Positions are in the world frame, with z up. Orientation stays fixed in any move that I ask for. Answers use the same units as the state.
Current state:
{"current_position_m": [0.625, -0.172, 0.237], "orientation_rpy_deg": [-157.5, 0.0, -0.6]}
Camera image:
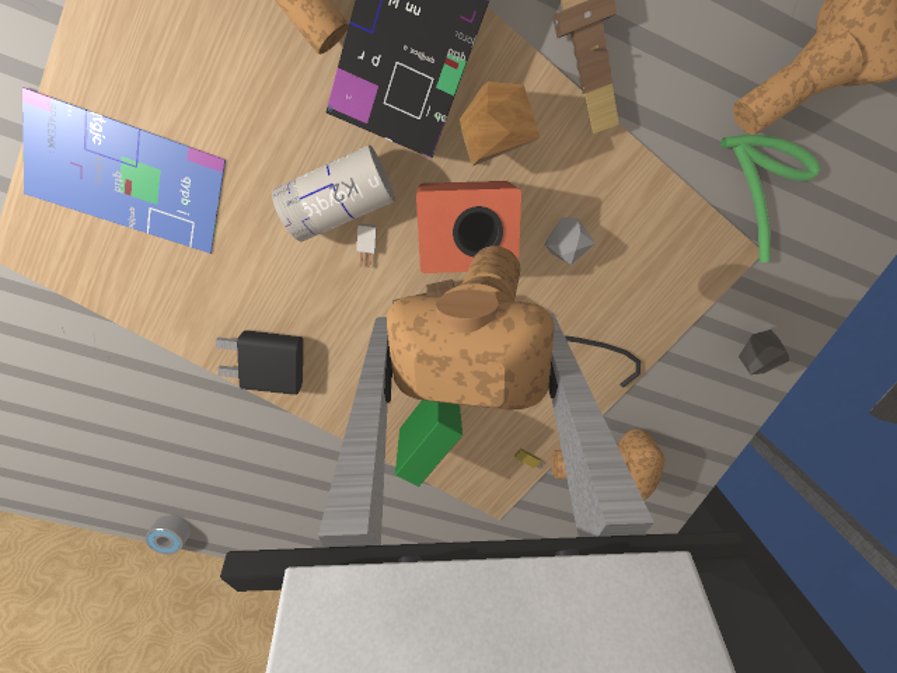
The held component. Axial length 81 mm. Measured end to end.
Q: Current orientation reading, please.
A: [-157.5, 0.0, -0.6]
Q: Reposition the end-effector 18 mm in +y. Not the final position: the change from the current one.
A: [0.000, 0.018, 0.000]
